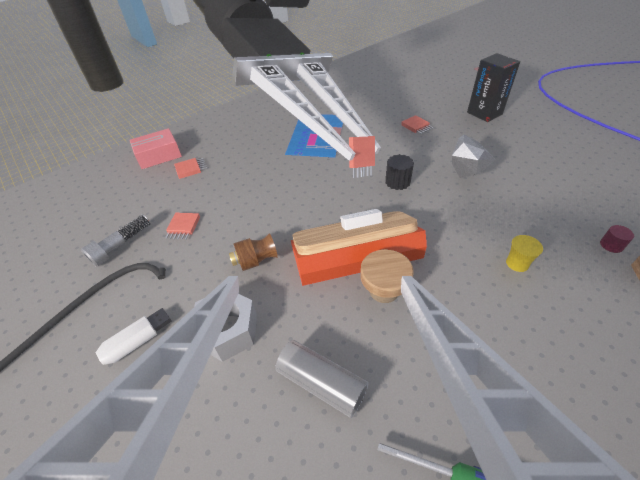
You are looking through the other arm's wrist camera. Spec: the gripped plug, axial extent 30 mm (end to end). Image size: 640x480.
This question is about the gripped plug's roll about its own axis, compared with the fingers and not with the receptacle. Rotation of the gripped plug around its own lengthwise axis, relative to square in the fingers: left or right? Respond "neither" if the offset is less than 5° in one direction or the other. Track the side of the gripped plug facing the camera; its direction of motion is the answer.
neither
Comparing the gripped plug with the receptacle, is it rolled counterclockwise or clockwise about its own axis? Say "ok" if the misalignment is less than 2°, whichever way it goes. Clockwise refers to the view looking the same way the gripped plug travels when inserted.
Counterclockwise
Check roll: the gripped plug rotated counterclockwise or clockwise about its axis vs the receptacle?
Counterclockwise
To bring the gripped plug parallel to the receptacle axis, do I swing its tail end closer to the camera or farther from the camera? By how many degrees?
1.5° closer
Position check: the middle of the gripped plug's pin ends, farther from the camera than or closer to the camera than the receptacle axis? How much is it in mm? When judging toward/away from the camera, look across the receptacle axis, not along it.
Hard to tell from this view: probably between 4 mm closer and 10 mm farther. I'd look again from closer, or from another side.
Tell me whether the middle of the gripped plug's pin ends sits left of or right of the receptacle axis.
Right
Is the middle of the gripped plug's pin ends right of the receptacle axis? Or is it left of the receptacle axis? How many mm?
5 mm right
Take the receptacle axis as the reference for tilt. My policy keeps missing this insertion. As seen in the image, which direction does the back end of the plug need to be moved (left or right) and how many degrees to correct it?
Left, 6.9 degrees
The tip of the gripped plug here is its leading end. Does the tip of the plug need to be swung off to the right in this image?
Yes.
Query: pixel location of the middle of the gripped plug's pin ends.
[362, 176]
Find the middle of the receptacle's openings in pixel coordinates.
[360, 214]
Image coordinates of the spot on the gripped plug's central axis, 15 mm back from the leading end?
[362, 156]
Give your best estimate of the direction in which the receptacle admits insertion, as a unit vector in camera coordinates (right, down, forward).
[0.16, 0.94, 0.29]
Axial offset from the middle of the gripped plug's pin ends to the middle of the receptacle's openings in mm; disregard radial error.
29 mm
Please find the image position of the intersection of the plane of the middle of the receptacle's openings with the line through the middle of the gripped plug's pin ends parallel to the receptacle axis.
[367, 212]
